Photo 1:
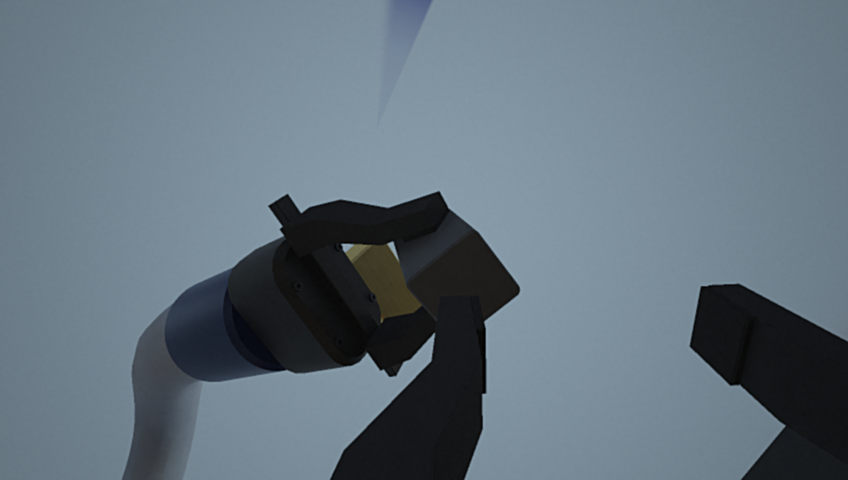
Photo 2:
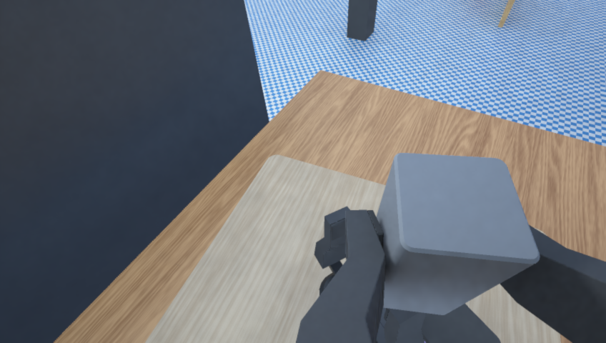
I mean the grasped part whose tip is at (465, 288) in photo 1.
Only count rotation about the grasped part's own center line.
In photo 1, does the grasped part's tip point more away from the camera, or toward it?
Toward

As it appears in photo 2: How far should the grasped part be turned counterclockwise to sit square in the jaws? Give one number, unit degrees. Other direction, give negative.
8

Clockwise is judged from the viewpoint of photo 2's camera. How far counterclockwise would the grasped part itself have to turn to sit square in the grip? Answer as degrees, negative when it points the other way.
8
